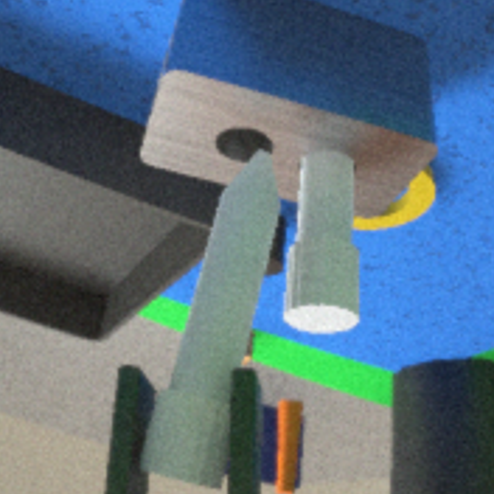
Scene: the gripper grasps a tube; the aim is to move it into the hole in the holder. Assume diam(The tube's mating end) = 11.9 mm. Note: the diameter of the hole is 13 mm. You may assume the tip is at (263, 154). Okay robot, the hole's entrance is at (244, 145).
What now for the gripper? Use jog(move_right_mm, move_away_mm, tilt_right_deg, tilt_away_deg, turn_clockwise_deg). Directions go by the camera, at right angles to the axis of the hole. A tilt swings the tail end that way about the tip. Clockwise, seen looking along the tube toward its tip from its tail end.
jog(-4.3, 6.3, 8, -8, 0)
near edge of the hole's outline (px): (246, 127)
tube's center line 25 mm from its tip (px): (234, 266)
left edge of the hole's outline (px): (215, 142)
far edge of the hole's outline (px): (242, 162)
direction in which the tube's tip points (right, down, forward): [0.21, -0.85, 0.48]
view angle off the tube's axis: 62 deg
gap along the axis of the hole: 6.3 mm
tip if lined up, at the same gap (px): (241, 169)
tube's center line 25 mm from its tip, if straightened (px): (252, 262)
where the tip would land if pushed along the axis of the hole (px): (266, 130)
